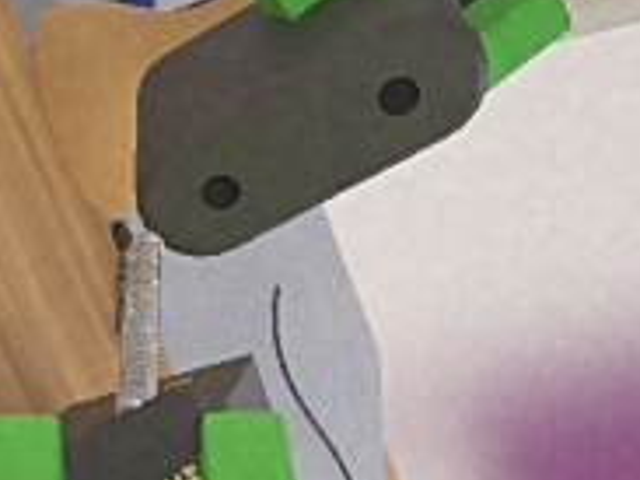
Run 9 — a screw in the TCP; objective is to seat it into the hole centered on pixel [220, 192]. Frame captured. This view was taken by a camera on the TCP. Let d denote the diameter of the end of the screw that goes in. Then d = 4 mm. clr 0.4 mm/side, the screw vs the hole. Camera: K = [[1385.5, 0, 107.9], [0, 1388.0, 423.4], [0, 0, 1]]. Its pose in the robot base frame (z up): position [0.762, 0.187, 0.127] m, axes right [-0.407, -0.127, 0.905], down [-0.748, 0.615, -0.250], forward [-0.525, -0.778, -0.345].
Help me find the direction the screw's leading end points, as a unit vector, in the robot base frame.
[-0.02, -1.00, -0.09]

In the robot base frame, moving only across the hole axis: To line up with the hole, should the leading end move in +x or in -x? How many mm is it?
1.2 mm -x

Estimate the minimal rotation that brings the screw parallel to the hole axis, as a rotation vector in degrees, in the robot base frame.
[2, 0, 1]

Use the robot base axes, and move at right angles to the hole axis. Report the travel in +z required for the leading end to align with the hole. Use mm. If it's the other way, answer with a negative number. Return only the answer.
+9.0

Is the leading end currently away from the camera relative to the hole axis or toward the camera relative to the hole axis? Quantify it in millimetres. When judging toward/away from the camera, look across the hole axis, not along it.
1.9 mm away

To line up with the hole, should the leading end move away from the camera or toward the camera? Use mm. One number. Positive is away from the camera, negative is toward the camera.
-1.9

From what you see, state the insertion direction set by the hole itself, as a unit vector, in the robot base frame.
[0.00, -0.99, -0.12]
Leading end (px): (147, 245)
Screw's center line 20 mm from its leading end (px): (140, 337)
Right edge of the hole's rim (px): (240, 191)
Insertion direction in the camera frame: [0.02, -0.58, 0.81]
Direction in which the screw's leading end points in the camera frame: [0.06, -0.58, 0.81]
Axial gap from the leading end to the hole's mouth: 8.5 mm
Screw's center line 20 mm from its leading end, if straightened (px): (148, 337)
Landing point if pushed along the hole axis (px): (146, 212)
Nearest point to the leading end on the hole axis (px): (224, 225)
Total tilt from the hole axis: 2.2 degrees
